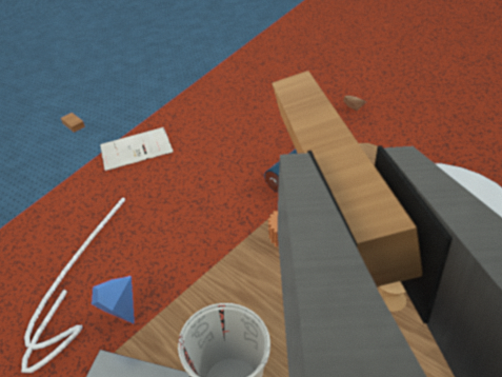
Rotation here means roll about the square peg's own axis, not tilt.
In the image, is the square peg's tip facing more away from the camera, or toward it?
Away

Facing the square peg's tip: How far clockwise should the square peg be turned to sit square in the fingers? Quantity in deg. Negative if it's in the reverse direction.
-16
